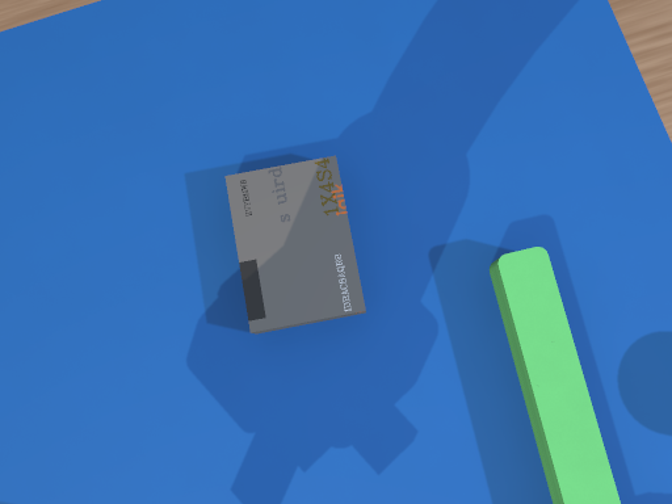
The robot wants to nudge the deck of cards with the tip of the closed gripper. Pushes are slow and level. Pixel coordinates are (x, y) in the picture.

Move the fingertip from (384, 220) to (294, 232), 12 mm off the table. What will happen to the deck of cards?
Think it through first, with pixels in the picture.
In the picture, it goes mostly left.
The center of mass is at (296, 245).
The push's line passes above the center of mass.
Pushing left, above the center of mass, turns it counterclockwise.
Answer: It slides, and turns counterclockwise by about 30° (seen from above).
